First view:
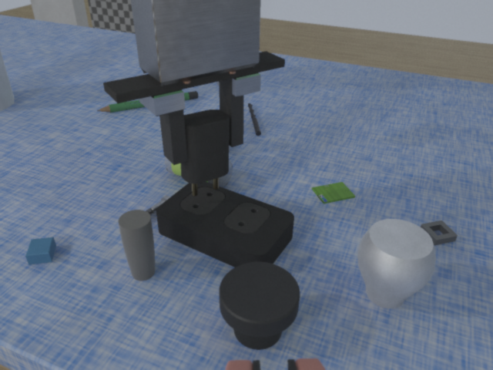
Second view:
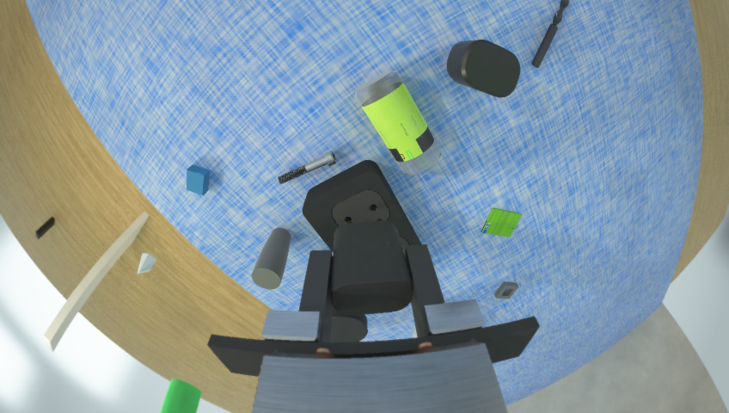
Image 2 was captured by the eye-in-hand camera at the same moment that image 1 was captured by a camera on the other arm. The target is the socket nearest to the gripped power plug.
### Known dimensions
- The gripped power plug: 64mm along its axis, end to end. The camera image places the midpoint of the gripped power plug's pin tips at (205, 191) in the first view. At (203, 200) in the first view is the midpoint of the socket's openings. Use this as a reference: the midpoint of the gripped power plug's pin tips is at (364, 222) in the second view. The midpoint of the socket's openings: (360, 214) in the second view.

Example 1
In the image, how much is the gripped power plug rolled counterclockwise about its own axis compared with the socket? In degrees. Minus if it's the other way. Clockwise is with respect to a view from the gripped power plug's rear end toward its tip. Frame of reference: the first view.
-26

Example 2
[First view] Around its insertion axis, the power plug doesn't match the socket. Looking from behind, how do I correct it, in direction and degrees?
Counter-clockwise by 26°

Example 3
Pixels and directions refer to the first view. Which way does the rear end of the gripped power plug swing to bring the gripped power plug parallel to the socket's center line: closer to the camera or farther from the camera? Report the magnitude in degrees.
2 degrees closer

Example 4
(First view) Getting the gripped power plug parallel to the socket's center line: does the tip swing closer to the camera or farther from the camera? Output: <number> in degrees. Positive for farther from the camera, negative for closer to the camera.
2

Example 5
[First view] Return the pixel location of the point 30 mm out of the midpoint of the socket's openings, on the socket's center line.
(201, 168)

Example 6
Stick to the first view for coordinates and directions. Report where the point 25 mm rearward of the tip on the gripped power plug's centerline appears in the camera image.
(204, 164)

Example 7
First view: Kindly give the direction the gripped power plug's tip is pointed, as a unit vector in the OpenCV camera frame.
[-0.03, 0.85, 0.53]

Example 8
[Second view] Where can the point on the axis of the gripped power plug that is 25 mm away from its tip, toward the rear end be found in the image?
(366, 246)

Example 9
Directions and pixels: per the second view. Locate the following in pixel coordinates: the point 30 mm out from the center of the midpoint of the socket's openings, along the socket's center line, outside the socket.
(361, 242)

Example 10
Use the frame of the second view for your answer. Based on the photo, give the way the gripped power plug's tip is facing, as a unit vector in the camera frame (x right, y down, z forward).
[-0.06, -0.48, 0.88]

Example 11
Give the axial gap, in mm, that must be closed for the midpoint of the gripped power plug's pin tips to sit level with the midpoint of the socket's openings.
8 mm

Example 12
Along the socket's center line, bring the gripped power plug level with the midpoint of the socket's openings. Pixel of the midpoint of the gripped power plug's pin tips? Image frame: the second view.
(364, 215)

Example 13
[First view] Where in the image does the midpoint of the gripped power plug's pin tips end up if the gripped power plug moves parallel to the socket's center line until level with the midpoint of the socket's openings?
(205, 199)

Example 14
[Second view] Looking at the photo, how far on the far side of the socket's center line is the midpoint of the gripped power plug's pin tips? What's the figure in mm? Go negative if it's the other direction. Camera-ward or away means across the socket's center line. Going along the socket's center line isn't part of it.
1
